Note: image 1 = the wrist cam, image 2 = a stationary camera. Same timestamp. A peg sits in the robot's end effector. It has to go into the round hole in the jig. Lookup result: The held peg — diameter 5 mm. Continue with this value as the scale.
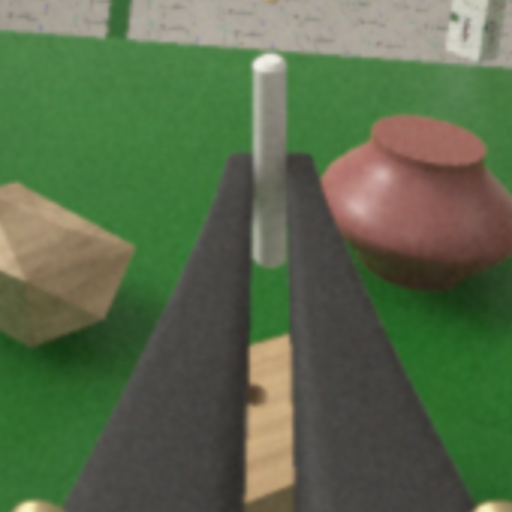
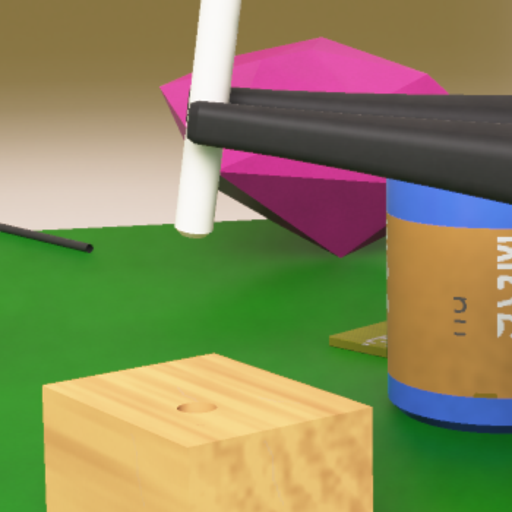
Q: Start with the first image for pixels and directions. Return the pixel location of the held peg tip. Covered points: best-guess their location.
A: (270,261)

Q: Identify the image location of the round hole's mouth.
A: (253,394)

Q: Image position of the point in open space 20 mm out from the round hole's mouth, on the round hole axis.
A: (268,278)

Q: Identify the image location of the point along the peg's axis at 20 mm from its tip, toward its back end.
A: (270,149)

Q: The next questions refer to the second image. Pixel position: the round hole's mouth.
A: (196,407)

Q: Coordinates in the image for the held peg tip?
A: (193,234)

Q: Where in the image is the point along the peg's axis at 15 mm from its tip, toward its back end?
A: (206,121)

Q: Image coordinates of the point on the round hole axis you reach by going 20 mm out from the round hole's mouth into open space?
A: (193,257)

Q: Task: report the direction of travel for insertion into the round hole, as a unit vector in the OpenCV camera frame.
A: [0.02, 0.99, 0.13]

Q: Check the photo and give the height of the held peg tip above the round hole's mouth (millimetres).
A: 23

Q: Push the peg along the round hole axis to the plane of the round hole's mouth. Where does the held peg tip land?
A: (197,407)

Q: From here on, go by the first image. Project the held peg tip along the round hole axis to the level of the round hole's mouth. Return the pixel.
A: (252,394)

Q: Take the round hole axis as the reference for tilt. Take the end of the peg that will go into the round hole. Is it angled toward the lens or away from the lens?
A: Away from the lens

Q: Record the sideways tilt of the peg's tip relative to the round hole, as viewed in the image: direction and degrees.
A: Right, 6°

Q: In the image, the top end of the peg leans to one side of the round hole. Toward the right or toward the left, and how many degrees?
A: Toward the left, 6°

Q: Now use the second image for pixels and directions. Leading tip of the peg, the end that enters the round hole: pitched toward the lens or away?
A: Away

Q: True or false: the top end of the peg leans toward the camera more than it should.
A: True
